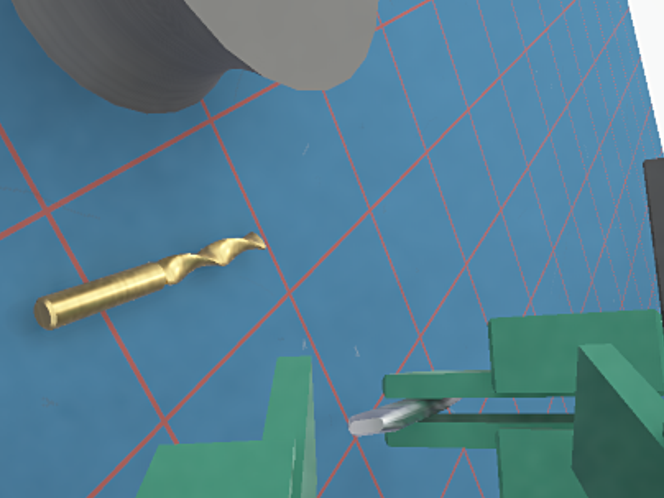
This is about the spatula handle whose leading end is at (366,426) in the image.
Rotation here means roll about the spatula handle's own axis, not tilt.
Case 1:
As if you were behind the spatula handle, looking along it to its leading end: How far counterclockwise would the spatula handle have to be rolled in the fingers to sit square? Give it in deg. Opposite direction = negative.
7
